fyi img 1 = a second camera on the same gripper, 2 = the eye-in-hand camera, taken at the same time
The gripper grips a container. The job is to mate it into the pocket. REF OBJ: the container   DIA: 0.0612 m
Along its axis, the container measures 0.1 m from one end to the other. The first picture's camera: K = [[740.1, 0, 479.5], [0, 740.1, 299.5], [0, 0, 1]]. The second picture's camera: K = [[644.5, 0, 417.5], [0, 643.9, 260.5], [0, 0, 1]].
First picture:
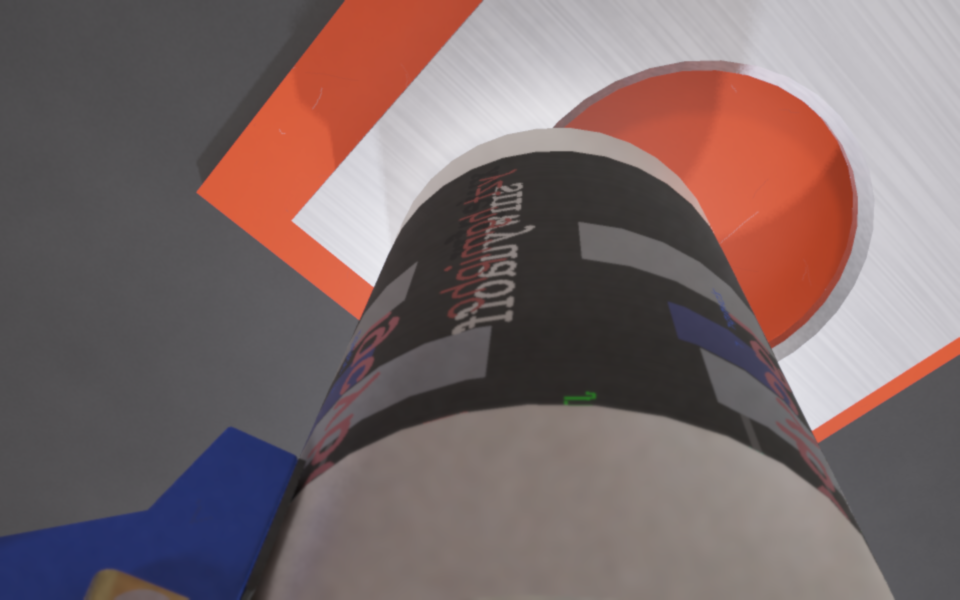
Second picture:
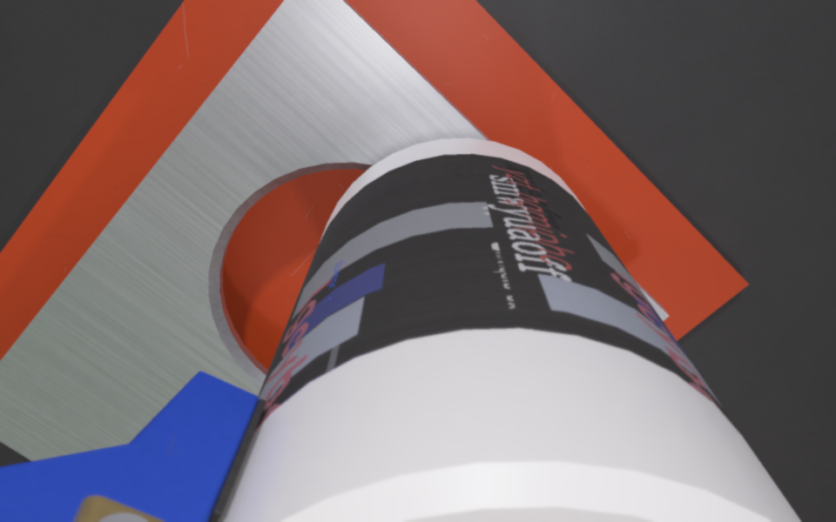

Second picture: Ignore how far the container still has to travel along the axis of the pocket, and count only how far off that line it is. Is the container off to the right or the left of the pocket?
It's off to the right.
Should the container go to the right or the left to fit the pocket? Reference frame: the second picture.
It should go to the left.
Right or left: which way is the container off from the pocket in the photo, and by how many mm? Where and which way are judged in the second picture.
Right, 23 mm
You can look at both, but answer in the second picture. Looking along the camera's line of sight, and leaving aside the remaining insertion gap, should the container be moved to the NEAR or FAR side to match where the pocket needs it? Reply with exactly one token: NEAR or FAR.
FAR
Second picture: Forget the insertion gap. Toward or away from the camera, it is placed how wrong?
Too much toward the camera
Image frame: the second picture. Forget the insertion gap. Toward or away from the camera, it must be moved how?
Away from the camera
